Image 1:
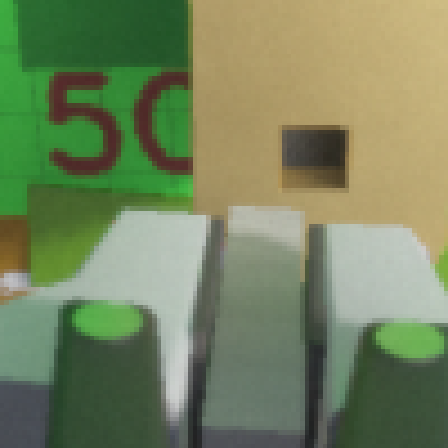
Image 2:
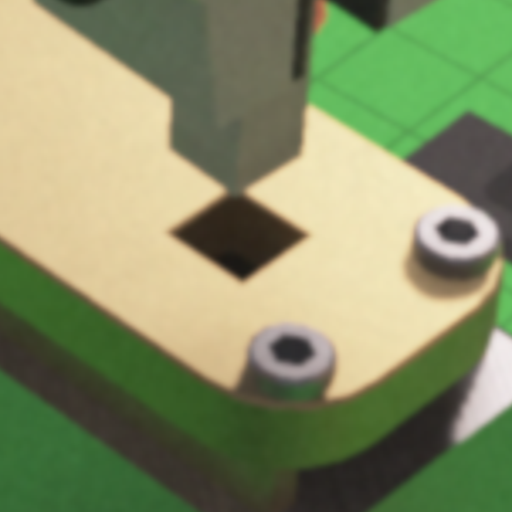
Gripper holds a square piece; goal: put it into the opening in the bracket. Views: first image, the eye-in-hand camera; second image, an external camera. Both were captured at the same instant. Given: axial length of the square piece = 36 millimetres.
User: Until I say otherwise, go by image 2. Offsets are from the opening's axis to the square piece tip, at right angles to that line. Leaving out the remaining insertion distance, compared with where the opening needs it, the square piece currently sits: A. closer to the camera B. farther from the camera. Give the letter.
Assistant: A

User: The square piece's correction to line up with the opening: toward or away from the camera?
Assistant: Away

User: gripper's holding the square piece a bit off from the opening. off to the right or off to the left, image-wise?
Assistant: to the left

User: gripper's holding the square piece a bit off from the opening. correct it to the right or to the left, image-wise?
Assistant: to the right
